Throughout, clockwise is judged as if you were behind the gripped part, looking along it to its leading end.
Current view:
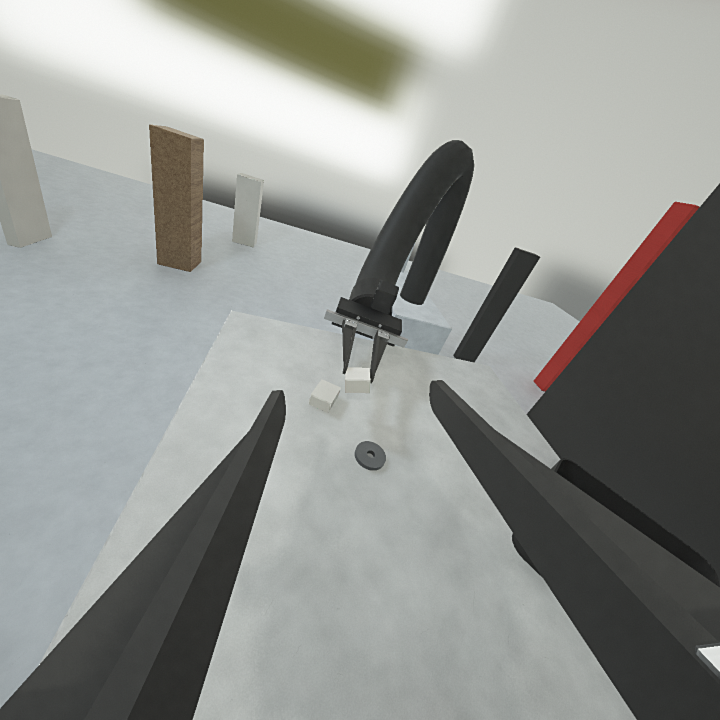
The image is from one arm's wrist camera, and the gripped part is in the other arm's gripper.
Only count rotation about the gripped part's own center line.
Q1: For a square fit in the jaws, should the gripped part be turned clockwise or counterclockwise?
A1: Counterclockwise
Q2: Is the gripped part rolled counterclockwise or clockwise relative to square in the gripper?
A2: Clockwise
